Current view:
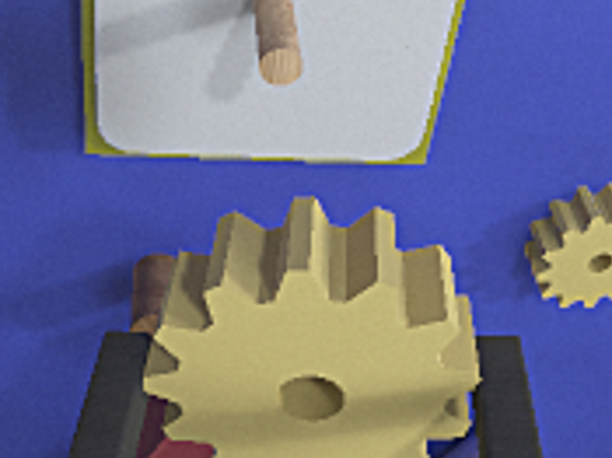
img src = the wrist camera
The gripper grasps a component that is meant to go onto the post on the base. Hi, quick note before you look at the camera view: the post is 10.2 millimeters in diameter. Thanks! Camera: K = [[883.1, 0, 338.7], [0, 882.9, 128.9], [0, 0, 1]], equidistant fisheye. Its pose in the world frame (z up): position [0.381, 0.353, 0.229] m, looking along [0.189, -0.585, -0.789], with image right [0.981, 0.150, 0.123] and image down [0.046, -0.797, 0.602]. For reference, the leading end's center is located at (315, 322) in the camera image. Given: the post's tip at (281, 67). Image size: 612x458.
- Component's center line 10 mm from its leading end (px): (312, 365)
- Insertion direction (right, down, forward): [-0.12, -0.60, 0.79]
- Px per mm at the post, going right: 4.3
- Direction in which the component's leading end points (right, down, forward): [0.02, -0.52, 0.86]
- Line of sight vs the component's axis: 43.7 degrees
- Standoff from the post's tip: 76.9 mm
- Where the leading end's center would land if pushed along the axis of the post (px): (281, 68)
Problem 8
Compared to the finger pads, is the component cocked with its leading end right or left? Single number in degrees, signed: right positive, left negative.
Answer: 0.0
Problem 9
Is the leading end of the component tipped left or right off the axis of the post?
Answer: Right
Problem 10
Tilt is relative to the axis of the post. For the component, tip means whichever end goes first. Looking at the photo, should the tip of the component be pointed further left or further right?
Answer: It should be pointed further left.
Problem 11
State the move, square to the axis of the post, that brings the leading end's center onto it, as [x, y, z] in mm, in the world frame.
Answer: [0.0, 0.1, 0.0]
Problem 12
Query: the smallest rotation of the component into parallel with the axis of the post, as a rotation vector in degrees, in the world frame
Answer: [5, 9, 0]
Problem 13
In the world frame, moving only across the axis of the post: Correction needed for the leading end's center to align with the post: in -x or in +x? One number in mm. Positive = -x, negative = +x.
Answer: 0.0
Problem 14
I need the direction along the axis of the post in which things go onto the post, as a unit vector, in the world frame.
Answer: [0.00, 0.00, -1.00]
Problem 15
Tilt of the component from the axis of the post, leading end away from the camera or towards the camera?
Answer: Away
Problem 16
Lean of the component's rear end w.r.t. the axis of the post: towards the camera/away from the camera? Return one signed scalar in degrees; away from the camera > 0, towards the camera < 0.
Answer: -6.9
